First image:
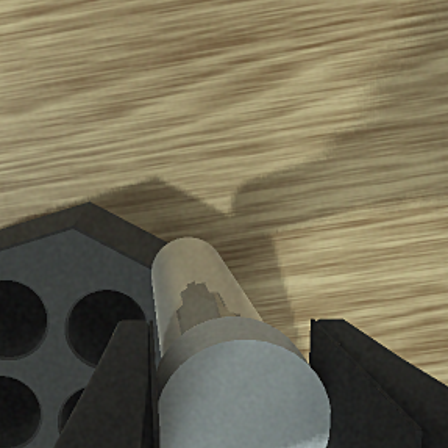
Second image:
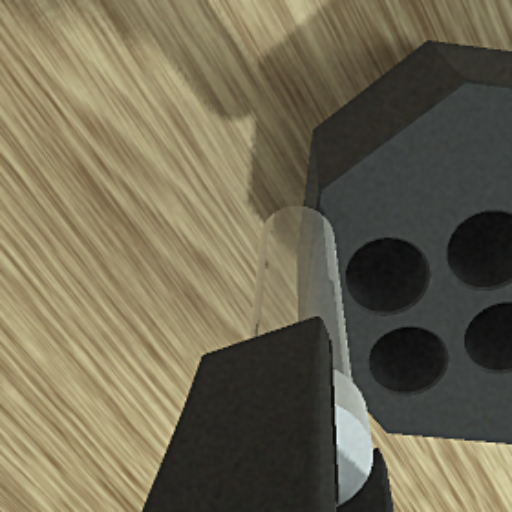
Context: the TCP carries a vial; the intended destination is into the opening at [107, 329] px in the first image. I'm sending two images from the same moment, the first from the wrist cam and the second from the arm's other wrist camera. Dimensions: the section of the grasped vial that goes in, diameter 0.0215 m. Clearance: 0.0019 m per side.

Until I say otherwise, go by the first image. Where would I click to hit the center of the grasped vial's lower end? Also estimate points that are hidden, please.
(187, 272)
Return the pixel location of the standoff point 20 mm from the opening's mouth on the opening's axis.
(103, 351)
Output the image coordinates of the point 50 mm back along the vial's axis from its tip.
(205, 321)
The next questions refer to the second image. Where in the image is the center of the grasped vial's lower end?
(297, 239)
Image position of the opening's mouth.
(386, 277)
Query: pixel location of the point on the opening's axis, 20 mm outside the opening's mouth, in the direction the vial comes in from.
(394, 307)
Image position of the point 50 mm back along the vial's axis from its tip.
(297, 321)
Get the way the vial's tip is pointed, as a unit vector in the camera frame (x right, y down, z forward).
[-0.02, -0.48, 0.88]
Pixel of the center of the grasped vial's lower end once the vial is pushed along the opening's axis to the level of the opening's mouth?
(296, 230)
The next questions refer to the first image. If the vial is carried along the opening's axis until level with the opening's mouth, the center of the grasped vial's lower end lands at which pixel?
(185, 267)
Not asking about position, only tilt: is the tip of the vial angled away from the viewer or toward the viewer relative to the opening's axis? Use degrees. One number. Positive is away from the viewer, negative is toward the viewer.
0
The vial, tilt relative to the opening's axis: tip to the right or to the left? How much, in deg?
Left, 1°
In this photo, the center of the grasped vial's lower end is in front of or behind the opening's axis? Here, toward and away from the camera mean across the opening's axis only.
In front
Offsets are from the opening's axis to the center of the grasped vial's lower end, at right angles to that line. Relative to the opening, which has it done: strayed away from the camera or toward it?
toward
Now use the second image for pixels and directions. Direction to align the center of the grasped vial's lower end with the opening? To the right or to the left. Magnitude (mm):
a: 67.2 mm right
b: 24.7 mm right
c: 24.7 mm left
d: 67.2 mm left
b
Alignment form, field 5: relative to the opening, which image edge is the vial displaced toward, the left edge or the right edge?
Left edge
